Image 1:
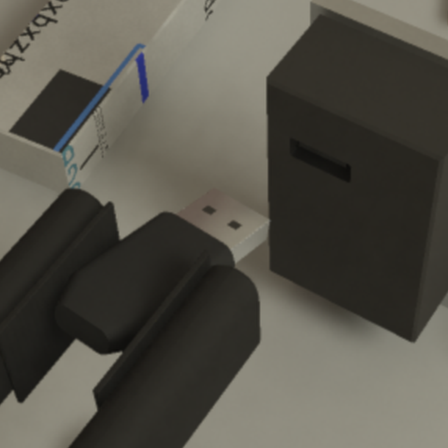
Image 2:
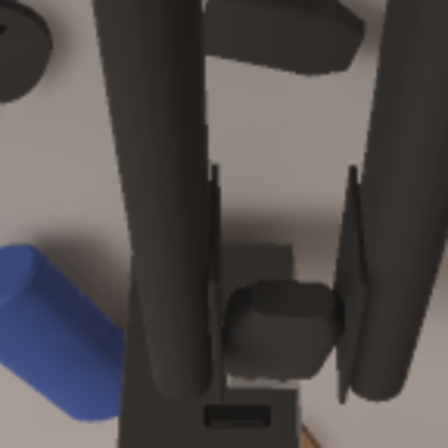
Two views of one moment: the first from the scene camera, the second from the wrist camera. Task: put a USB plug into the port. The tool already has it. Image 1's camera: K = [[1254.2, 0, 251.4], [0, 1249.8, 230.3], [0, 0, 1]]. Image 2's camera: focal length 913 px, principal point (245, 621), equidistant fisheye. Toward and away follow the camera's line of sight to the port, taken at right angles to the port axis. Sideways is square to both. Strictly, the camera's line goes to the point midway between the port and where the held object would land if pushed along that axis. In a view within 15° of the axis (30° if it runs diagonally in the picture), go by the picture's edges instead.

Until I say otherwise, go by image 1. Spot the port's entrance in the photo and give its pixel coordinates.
(319, 160)
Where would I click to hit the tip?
(240, 213)
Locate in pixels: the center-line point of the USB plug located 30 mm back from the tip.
(124, 298)
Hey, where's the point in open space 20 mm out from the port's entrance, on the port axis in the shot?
(259, 238)
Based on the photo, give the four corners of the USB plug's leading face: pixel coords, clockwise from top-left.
(214, 186), (271, 219), (266, 239), (210, 207)
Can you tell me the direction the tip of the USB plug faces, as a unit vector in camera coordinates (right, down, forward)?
[0.58, -0.45, 0.68]
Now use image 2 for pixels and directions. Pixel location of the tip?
(262, 375)
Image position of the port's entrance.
(237, 416)
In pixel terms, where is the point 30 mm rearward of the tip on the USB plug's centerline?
(284, 321)
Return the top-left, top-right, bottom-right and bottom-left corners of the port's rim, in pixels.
(204, 404), (270, 404), (270, 427), (203, 427)
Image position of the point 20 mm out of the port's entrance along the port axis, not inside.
(236, 358)
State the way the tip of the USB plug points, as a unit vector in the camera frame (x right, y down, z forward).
[-0.08, -0.01, 1.00]
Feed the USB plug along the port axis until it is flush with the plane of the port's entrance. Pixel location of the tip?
(261, 428)
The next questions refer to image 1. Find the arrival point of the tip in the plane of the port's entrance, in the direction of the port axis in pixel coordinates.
(298, 140)
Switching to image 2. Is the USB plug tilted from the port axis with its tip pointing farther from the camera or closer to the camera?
farther
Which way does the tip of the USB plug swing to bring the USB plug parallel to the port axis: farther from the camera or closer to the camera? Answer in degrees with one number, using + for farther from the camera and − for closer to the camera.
-17
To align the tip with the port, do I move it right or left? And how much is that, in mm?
left, 4.5 mm
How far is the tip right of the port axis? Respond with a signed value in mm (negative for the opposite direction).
4.5
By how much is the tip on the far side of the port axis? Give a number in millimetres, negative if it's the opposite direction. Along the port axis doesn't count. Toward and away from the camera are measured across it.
-2.6
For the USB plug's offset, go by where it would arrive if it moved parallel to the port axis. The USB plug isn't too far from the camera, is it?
No, it isn't.
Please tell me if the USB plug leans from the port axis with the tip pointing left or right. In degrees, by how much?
left, 5°
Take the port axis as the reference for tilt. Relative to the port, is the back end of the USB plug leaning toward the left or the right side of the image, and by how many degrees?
Toward the right side, 5 degrees
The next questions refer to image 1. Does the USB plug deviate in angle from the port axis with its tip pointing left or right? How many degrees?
right, 11°
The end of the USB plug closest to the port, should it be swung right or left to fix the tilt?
It should be swung left.
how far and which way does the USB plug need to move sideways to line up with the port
5.1 mm right
